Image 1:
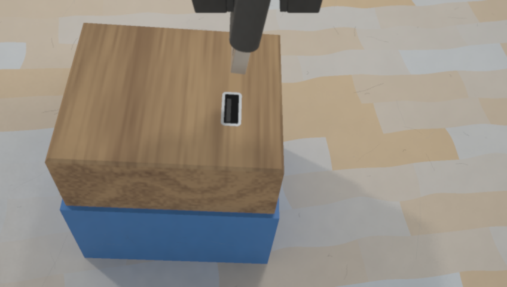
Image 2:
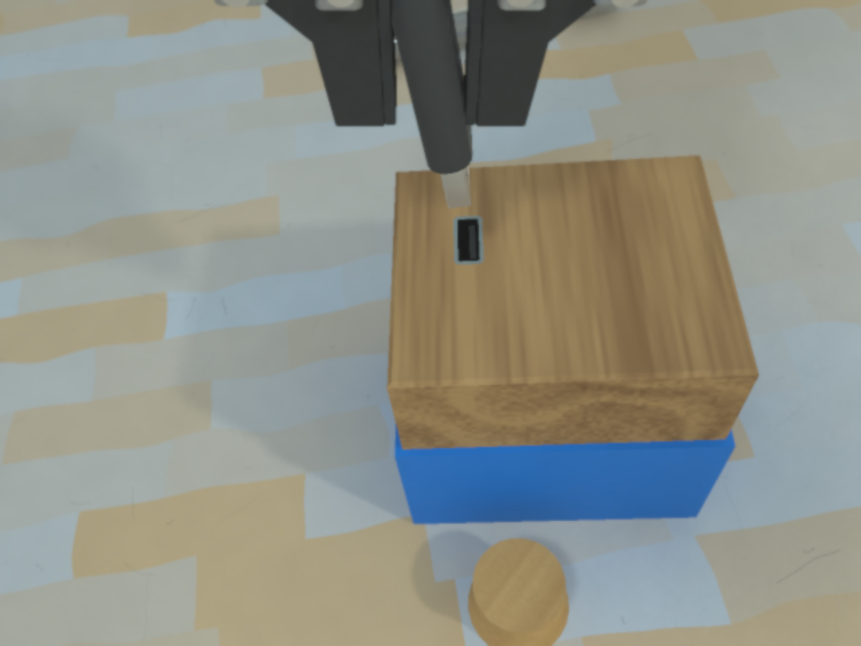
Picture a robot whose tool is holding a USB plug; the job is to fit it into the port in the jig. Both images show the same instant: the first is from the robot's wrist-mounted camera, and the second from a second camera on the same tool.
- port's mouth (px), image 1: [231, 108]
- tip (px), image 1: [238, 59]
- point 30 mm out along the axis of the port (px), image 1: [235, 43]
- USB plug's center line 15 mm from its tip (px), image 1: [246, 22]
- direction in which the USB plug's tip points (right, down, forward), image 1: [-0.18, 0.55, 0.81]
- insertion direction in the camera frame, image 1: [-0.08, 0.56, 0.82]
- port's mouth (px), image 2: [468, 239]
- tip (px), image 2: [459, 185]
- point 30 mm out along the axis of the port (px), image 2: [462, 138]
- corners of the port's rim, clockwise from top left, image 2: [457, 219], [478, 218], [480, 260], [458, 261]
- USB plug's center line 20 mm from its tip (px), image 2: [442, 108]
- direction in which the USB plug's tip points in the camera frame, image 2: [0.18, 0.56, 0.81]
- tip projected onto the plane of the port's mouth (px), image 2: [463, 250]
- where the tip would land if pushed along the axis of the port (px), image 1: [235, 101]
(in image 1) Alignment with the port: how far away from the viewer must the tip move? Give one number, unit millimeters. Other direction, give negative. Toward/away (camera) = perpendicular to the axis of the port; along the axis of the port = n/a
-3
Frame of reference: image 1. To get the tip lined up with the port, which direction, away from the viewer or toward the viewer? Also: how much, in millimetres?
3 mm toward
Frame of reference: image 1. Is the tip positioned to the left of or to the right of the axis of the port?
right
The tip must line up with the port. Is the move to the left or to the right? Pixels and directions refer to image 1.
left
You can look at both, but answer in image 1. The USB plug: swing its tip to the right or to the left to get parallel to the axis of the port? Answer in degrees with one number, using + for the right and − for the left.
+5.5
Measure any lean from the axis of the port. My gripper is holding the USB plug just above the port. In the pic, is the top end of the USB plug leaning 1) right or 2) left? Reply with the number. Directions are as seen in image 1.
1
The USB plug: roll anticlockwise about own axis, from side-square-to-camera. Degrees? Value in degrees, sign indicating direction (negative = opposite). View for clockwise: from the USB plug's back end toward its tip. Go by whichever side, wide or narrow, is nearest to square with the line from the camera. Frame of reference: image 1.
+7.7
